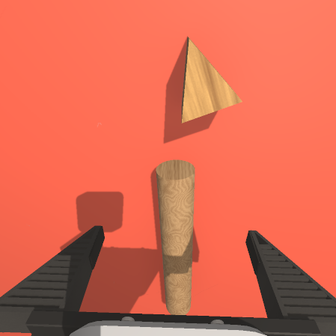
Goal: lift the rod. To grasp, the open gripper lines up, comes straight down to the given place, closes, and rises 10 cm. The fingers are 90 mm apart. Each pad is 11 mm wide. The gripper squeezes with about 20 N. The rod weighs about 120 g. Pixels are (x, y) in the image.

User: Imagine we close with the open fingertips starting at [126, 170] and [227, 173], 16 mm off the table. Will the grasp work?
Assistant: Yes
